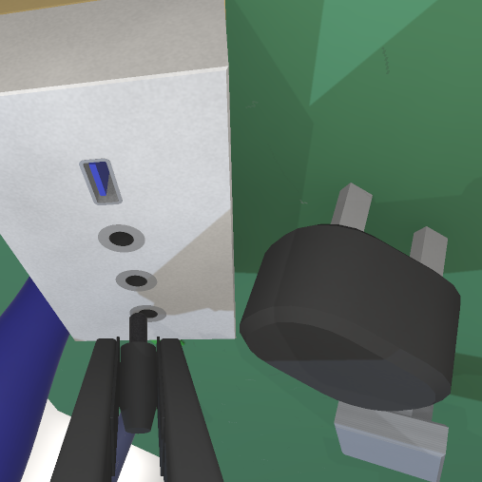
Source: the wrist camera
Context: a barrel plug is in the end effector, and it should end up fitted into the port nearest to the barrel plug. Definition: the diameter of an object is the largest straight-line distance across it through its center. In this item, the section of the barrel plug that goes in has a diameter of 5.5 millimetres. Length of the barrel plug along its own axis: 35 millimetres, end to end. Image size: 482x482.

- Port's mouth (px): [148, 313]
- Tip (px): [138, 315]
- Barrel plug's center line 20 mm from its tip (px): [138, 378]
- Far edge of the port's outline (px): [147, 318]
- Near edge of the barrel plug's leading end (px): [138, 312]
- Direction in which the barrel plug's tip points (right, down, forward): [0.00, -0.84, 0.55]
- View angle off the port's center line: 63°
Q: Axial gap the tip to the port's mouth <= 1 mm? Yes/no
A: Yes
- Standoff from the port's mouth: 0.3 mm
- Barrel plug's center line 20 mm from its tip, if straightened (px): [133, 377]
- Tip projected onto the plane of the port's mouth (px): [138, 314]
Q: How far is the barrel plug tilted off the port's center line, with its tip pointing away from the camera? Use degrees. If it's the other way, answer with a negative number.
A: 0
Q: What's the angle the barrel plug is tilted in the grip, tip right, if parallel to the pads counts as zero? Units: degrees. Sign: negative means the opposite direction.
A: 0
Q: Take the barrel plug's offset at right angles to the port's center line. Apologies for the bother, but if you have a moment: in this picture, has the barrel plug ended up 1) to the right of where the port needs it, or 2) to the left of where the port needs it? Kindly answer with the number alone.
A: 2
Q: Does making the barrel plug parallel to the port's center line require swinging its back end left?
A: Yes
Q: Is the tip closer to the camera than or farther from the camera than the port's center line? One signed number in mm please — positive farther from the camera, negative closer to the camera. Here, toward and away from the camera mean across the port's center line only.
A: 1.0
